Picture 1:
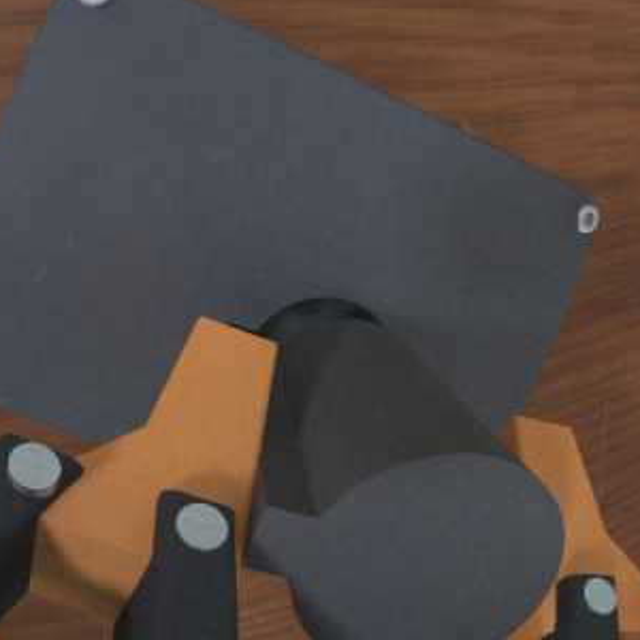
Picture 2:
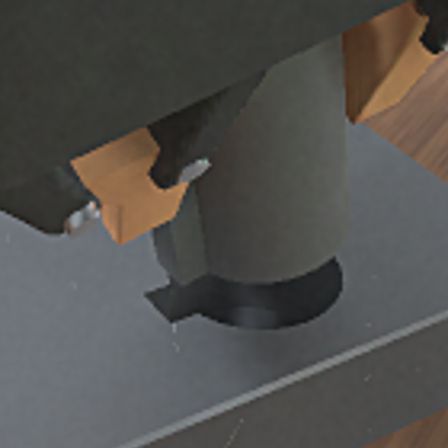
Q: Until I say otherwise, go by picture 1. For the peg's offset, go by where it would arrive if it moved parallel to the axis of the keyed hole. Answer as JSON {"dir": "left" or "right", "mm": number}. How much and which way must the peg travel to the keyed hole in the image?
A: {"dir": "left", "mm": 1}

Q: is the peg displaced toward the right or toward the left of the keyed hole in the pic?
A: toward the right

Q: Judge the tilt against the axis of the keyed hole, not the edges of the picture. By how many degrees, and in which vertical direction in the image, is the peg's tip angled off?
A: 4° down

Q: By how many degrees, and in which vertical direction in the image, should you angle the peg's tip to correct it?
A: 4° up

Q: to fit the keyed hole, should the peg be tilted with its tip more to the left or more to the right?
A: left

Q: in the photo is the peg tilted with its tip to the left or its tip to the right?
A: right
